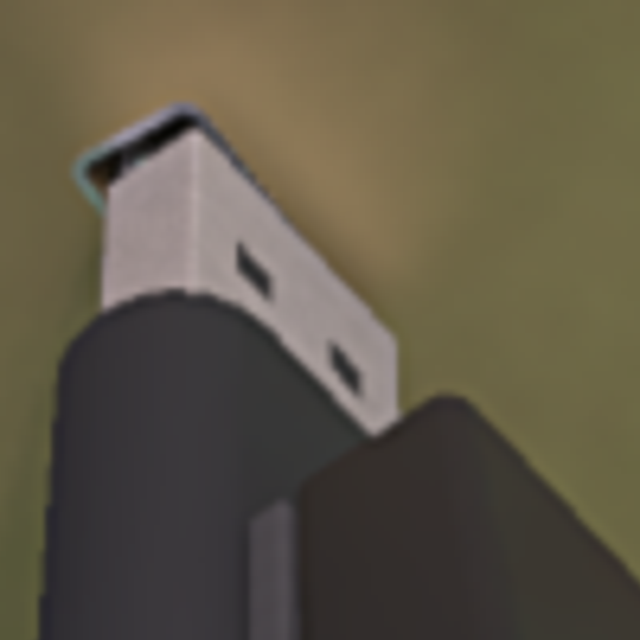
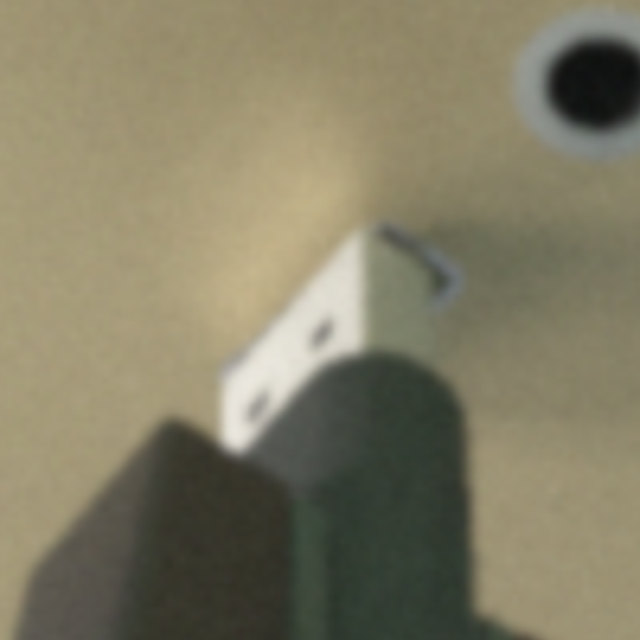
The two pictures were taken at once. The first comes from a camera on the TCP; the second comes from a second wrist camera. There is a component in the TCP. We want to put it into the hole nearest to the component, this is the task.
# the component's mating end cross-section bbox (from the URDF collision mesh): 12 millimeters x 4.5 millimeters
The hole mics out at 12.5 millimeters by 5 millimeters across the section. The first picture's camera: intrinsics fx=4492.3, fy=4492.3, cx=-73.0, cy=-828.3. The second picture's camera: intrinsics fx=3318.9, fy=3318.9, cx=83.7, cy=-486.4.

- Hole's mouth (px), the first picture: [225, 255]
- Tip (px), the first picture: [252, 263]
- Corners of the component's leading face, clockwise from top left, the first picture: [104, 187], [196, 123], [398, 339], [306, 400]
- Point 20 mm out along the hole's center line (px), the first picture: [221, 598]
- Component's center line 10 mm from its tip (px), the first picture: [251, 425]
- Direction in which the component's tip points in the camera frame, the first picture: [0.07, -0.35, 0.94]
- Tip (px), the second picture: [327, 326]
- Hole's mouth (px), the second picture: [340, 328]
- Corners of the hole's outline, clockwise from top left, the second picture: [225, 375], [385, 223], [458, 279], [297, 430]
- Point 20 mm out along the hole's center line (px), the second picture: [342, 582]
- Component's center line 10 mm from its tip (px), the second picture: [326, 447]
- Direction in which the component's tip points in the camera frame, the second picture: [0.08, -0.36, 0.93]
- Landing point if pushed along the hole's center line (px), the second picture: [327, 313]
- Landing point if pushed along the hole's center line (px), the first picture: [252, 246]
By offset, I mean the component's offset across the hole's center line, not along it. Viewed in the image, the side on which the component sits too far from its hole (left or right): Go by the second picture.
Left
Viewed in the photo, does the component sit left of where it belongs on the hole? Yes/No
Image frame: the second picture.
Yes
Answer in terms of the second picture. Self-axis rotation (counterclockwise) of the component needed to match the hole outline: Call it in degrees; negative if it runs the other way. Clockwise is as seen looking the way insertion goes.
-5
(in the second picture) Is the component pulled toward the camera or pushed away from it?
pulled
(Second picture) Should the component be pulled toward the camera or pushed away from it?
pushed
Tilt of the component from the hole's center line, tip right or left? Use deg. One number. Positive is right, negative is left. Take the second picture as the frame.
0
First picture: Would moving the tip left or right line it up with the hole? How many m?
Left, 0.0010 m
